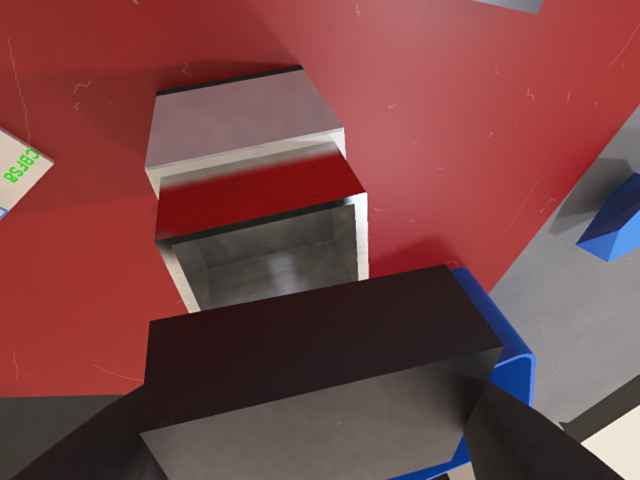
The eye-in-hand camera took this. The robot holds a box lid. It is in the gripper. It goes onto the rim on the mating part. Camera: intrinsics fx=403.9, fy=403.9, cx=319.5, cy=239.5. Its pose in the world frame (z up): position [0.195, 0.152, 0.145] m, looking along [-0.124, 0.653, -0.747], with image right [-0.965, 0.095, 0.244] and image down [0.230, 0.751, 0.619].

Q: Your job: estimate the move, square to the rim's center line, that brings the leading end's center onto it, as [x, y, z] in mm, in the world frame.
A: [2.3, -3.4, 0.0]
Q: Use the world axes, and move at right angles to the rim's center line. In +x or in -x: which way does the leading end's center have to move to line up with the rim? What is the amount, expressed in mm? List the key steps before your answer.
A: Move right ≈ -2.3 mm, along [-1.00, -0.02, 0.00]
Move away from the camera ≈ -3.5 mm, along [-0.02, 1.00, 0.00]
x: -2.3 × -1.0 + -3.5 × -0.02 = 2.4 mm
Final answer: +x, 2.4 mm
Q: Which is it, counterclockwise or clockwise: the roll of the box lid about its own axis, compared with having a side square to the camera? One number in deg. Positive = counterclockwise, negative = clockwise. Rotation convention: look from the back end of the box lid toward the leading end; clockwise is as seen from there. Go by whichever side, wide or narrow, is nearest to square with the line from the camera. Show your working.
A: Across its leading end, its midline runs from (179, 387) to (427, 332)
Square to the camera, that would run from (184, 396) to (428, 323)
So it's rolled about 7° clockwise
Final answer: -7
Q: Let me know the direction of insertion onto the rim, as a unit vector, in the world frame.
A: [0.00, 0.00, -1.00]
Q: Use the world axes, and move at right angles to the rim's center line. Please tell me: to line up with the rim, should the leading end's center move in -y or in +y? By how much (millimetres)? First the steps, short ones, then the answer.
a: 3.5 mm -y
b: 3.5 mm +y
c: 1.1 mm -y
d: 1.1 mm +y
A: Move right ≈ -2.3 mm, along [-1.00, -0.02, 0.00]
Move away from the camera ≈ -3.5 mm, along [-0.02, 1.00, 0.00]
y: -2.3 × -0.02 + -3.5 × 1.0 = -3.5 mm
Final answer: a
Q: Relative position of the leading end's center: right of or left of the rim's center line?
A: Right
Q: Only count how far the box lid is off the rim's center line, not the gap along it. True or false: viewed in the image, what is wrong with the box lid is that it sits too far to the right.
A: True
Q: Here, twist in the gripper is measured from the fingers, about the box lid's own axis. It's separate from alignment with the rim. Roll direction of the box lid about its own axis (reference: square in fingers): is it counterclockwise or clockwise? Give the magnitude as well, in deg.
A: Counterclockwise, 1°
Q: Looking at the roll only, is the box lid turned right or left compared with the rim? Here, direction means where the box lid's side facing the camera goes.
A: Right
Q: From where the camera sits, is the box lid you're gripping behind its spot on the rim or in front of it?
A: Behind
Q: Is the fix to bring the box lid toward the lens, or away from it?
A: Toward the lens, 3.5 mm.
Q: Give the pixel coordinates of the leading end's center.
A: (310, 358)
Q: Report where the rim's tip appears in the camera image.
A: (277, 273)
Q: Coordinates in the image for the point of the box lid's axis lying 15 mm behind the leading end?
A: (330, 433)
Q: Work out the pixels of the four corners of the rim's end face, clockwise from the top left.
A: (154, 240), (366, 192), (369, 297), (202, 341)
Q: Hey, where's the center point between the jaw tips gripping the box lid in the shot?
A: (322, 390)
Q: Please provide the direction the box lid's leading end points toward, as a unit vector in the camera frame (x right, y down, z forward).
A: [-0.24, -0.62, 0.75]
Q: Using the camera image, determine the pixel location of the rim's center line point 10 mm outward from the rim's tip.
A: (285, 306)
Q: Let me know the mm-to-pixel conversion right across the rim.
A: 4.4
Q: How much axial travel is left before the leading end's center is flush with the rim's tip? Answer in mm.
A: 21.5 mm
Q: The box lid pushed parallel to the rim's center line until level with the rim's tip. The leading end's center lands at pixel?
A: (289, 281)
